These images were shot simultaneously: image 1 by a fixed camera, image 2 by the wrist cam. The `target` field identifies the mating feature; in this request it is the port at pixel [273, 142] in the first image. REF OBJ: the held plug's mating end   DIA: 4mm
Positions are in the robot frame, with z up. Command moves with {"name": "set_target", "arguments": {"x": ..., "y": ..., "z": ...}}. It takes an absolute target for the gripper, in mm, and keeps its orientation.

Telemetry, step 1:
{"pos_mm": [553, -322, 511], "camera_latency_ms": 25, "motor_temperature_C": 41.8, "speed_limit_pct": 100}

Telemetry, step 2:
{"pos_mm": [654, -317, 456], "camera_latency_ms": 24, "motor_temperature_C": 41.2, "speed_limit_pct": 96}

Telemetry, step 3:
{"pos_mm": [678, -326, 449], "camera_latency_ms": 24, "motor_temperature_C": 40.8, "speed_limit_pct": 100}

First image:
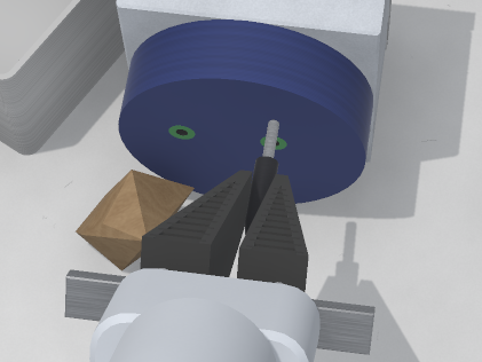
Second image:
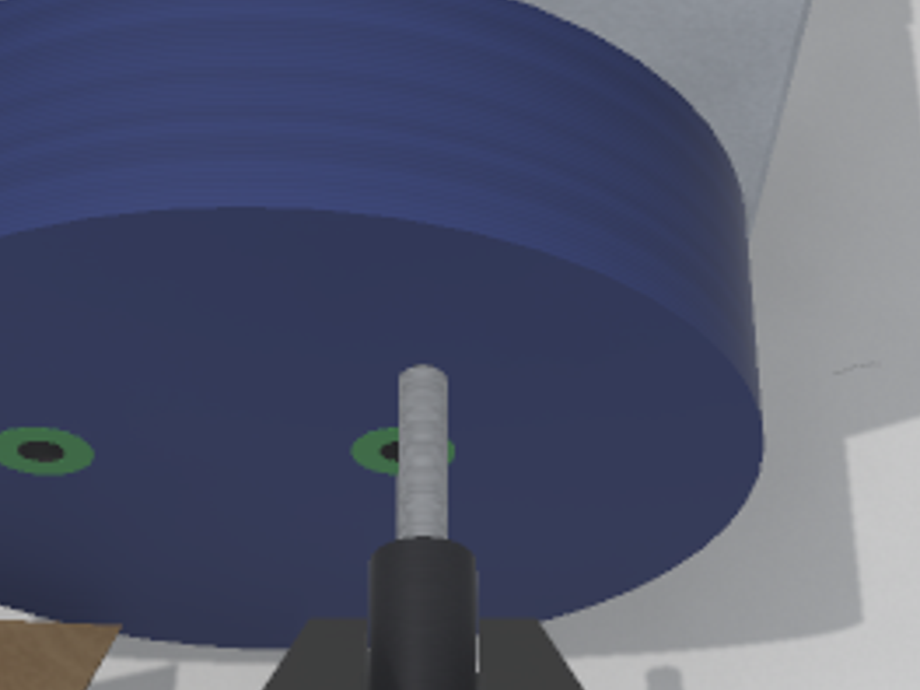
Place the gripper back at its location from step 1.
{"name": "set_target", "arguments": {"x": 553, "y": -322, "z": 511}}

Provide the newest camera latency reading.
24 ms
